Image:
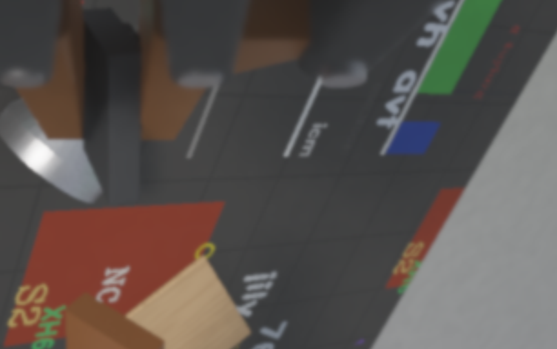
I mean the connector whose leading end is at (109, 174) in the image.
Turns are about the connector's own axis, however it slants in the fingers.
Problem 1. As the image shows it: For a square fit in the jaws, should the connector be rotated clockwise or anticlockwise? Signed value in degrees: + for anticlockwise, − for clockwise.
-13

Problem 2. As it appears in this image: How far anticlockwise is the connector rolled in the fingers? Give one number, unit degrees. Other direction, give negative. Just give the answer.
+13

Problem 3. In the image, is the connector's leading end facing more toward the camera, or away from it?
Away

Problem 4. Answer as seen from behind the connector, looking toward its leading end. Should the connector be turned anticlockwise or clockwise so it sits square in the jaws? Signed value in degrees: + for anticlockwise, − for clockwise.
-13
